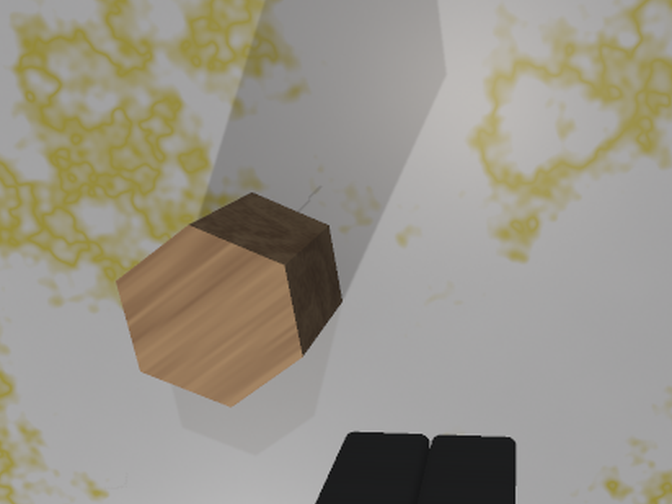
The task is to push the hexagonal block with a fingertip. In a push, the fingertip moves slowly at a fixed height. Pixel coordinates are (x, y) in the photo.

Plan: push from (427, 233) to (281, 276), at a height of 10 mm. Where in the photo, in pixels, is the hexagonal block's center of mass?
(242, 292)

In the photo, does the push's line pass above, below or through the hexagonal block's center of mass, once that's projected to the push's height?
Through it

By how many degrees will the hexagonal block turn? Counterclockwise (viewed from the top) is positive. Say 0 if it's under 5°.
0
